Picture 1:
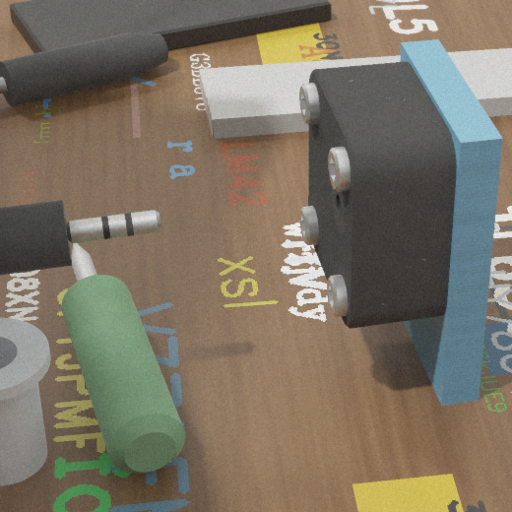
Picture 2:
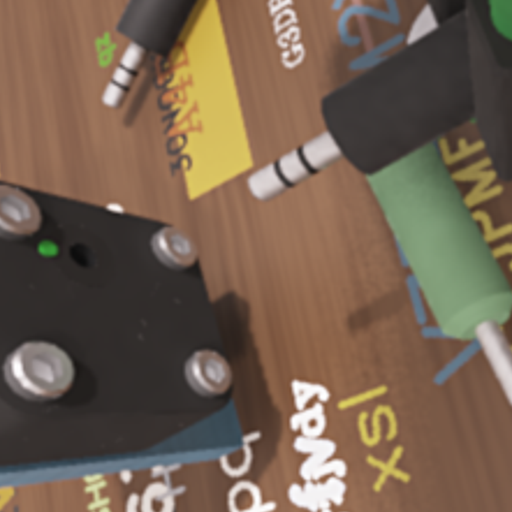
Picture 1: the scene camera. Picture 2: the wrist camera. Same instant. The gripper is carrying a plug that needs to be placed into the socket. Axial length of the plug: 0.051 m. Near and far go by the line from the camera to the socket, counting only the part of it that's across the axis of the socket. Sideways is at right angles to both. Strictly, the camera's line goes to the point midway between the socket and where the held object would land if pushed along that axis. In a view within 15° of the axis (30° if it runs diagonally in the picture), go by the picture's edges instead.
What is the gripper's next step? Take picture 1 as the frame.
Tilt the plug's tail end 2° toward the viewer, pivoting on its leading end. Move the plug 0.8 mm toward the bottom of the picture and 5.2 mm toward the viewer. Then guide it straight in.

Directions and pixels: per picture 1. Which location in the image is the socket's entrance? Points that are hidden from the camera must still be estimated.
(338, 205)

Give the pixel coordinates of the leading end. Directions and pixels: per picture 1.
(159, 220)

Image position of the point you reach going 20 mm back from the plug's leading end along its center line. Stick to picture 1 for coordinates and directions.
(26, 237)

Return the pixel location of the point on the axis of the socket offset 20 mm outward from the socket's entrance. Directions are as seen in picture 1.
(211, 219)

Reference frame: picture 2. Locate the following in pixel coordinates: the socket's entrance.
(82, 255)

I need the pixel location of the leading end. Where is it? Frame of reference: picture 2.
(256, 190)

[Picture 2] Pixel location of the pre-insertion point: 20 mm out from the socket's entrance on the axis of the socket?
(190, 181)

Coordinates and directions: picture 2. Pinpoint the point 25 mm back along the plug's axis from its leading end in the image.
(429, 89)

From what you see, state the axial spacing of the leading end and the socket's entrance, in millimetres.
27.3 mm

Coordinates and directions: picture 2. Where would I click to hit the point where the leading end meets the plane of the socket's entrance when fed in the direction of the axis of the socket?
(105, 289)

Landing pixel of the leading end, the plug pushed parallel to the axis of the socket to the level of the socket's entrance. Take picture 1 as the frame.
(331, 201)
